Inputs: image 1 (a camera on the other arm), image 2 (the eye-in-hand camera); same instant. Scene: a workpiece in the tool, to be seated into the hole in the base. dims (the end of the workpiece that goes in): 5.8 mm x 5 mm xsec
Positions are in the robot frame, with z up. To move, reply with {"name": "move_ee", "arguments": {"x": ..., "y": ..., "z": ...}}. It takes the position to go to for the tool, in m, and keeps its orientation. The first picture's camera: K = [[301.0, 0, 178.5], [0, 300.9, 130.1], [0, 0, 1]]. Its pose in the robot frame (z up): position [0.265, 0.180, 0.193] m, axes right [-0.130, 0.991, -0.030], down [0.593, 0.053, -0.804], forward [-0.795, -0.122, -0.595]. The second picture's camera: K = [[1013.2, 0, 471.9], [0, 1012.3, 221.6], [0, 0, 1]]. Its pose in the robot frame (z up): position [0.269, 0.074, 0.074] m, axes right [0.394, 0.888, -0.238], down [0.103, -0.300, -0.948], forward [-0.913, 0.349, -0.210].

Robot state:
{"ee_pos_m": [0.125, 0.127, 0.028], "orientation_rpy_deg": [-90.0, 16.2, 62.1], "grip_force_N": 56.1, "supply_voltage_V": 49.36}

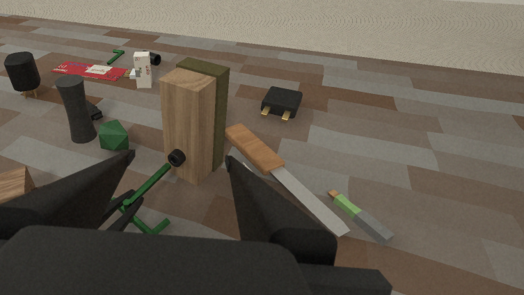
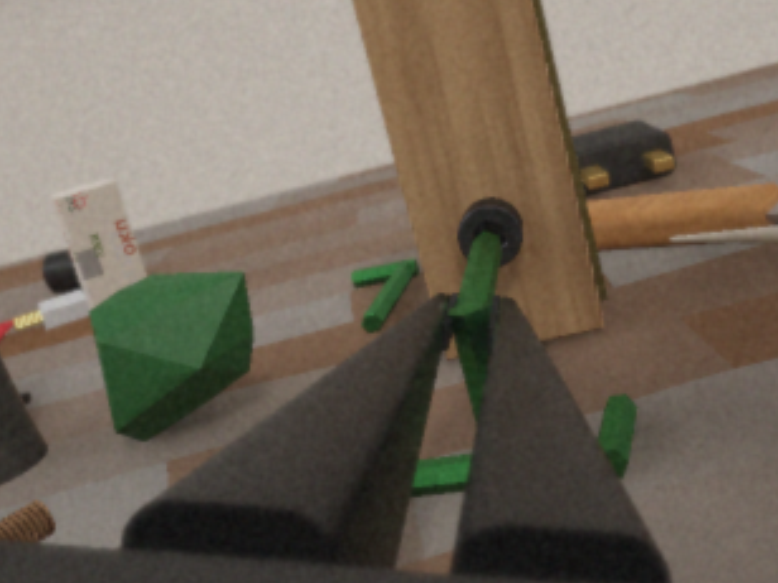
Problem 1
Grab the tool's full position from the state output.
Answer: [0.125, 0.127, 0.028]

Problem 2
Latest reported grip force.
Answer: 56.1 N
